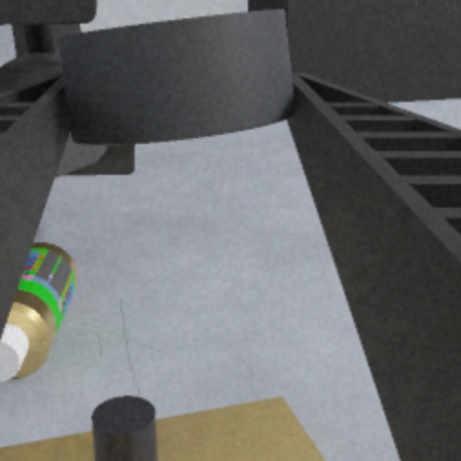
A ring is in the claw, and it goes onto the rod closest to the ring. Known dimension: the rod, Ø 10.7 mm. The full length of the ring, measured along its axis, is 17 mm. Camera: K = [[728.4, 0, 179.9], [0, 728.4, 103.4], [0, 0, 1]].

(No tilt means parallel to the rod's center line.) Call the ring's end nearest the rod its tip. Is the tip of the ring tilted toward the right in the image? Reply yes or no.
yes

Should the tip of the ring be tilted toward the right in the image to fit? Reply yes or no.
no

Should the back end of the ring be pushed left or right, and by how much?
Right, 4.3°

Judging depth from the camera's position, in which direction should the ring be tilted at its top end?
Toward the camera's position

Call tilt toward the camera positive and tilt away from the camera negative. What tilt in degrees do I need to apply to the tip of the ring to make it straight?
-6.1°

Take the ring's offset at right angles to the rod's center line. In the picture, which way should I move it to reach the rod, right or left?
left

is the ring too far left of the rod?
no

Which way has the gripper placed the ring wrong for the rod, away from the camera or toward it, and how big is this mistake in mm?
Away from the camera, 10.0 mm.

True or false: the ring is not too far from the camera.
False

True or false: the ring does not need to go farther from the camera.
True
